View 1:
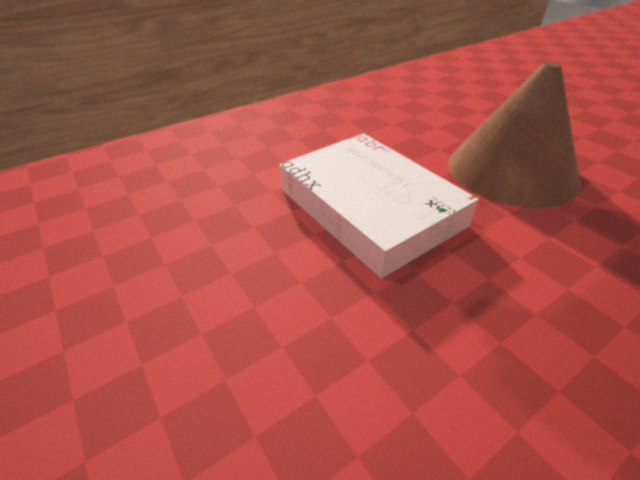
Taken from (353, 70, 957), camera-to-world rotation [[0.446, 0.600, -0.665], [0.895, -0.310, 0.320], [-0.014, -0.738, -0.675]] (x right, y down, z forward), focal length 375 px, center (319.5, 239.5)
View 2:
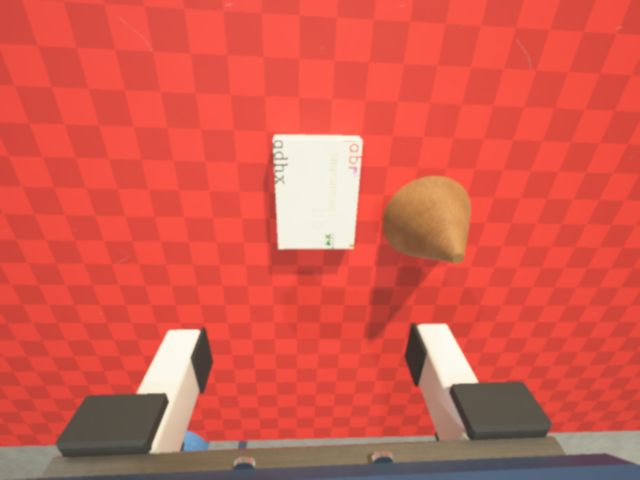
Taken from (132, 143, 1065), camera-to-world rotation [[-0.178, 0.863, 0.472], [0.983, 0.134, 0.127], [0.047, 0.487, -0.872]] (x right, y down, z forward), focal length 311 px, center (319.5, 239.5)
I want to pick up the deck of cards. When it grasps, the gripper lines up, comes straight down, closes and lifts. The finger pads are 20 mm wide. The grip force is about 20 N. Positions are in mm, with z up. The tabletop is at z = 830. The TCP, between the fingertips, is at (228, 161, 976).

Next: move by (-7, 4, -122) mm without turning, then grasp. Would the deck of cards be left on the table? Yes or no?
Yes
